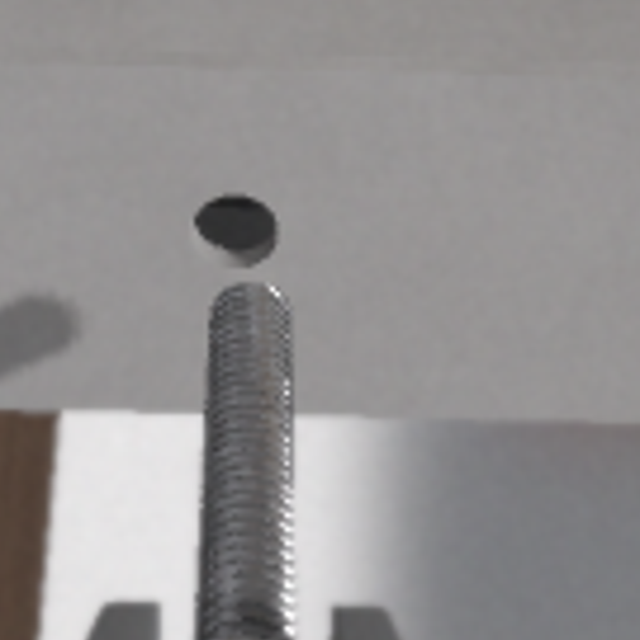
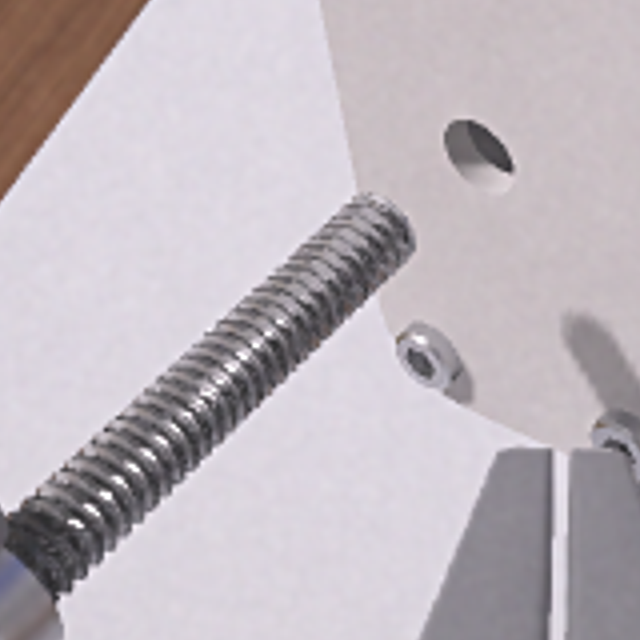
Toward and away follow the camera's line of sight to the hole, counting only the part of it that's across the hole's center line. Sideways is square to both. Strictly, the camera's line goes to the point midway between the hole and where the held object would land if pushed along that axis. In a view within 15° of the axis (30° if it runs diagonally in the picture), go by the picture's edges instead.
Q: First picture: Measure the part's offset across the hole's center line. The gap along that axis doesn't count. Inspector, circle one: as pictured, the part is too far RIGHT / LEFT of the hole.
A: Right
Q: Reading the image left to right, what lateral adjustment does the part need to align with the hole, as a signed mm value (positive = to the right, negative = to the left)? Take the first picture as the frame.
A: -1.4 mm
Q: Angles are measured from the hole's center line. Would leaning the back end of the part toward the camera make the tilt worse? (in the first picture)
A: No
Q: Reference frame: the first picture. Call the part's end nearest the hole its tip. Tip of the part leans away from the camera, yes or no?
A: No
